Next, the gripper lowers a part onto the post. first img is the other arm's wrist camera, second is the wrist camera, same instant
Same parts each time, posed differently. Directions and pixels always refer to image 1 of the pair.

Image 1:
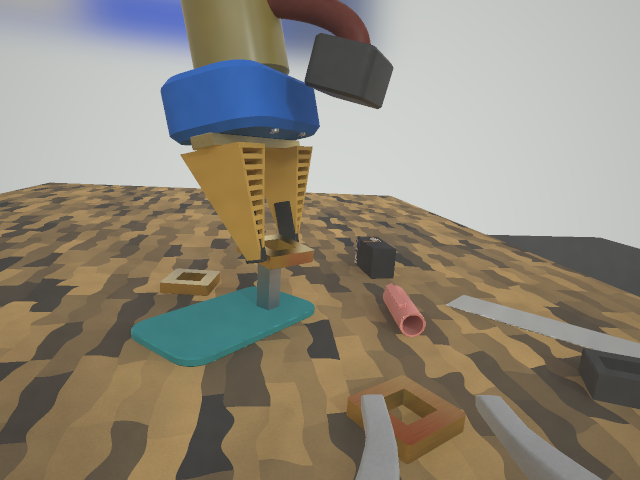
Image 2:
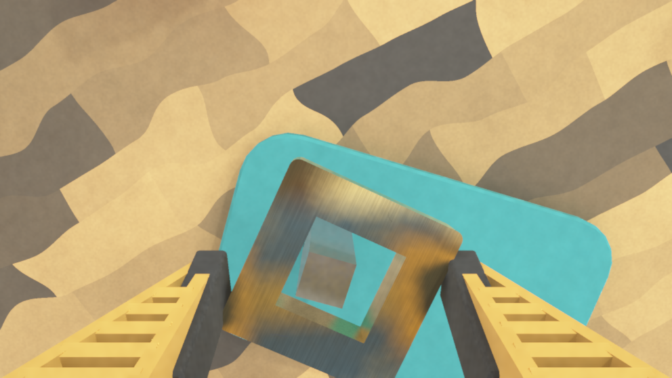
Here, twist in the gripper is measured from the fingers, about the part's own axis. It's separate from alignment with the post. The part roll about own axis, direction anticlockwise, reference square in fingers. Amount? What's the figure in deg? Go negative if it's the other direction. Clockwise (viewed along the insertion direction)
-25
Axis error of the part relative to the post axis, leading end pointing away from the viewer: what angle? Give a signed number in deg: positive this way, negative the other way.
4
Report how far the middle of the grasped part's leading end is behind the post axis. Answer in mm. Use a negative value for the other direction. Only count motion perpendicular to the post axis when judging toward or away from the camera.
-4.0
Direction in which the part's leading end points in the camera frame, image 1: [-0.14, 0.95, 0.28]
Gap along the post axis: 4.9 mm

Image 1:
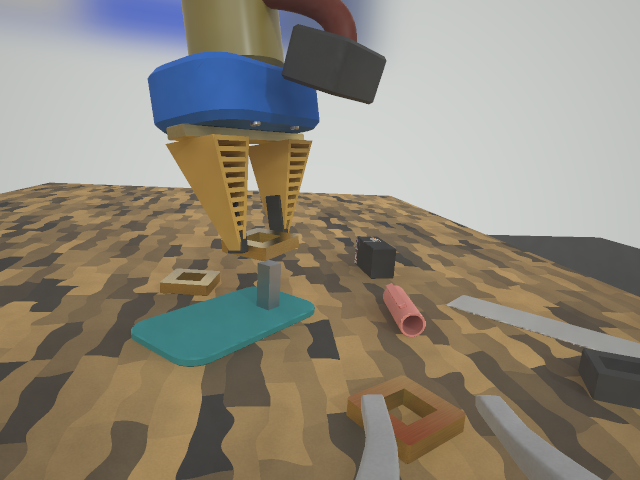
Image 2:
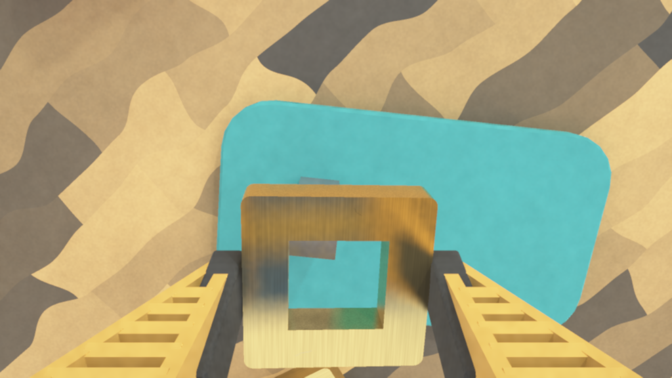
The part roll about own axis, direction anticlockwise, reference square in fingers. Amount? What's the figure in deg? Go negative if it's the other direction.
-2
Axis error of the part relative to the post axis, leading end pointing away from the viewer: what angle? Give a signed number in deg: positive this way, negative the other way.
3
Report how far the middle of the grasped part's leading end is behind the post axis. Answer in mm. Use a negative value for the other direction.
-1.4
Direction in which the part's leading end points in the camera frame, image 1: [0.00, 0.96, 0.27]
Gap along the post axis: 8.3 mm

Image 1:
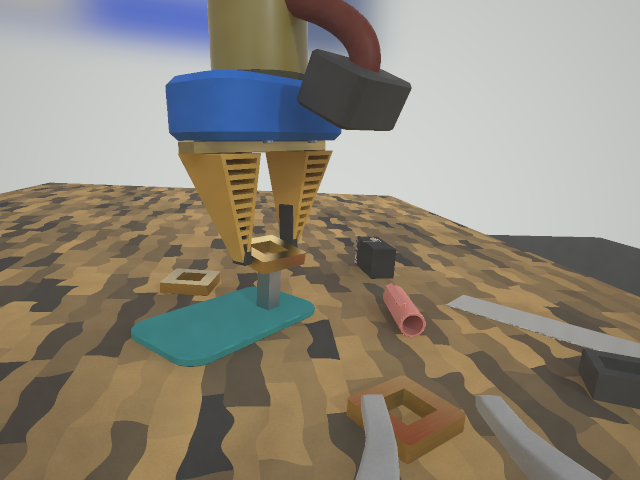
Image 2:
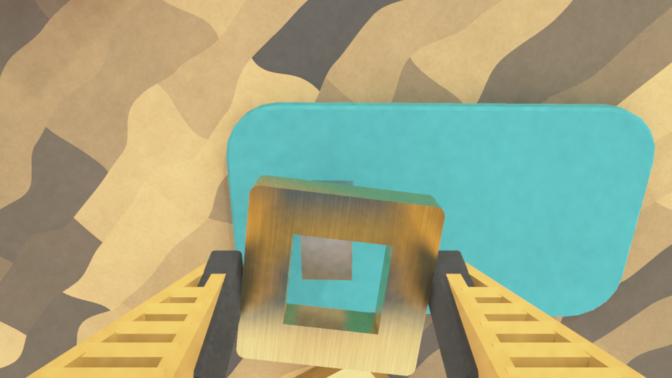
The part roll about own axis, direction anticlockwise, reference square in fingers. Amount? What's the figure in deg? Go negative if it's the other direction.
-7
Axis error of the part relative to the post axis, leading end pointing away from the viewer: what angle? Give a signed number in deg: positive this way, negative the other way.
7
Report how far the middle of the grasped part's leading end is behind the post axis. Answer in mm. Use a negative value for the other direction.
-1.2
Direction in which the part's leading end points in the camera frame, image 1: [-0.14, 0.93, 0.33]
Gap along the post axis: 2.6 mm

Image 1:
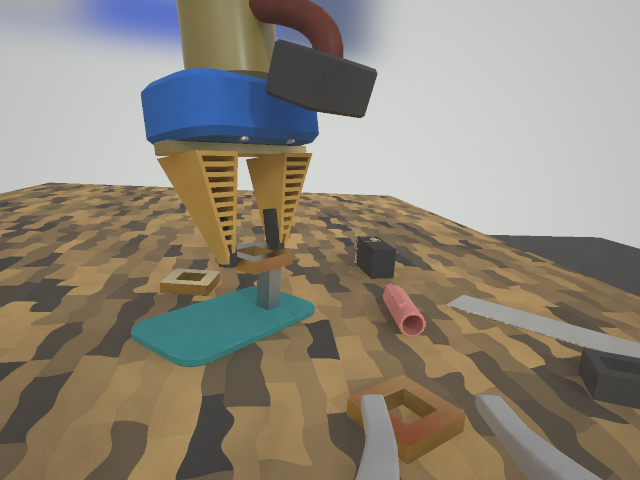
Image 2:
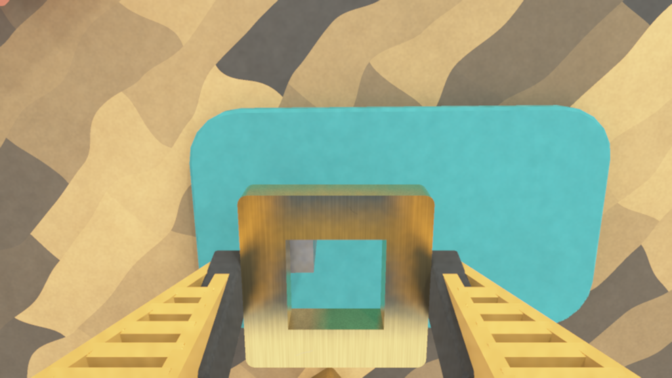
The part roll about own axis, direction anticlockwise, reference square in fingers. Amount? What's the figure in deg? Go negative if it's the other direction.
0
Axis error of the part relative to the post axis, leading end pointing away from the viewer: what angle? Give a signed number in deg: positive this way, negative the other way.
0
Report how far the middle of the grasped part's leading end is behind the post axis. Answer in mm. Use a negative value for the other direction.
-3.9
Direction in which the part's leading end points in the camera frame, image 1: [-0.06, 0.97, 0.22]
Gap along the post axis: 0.9 mm
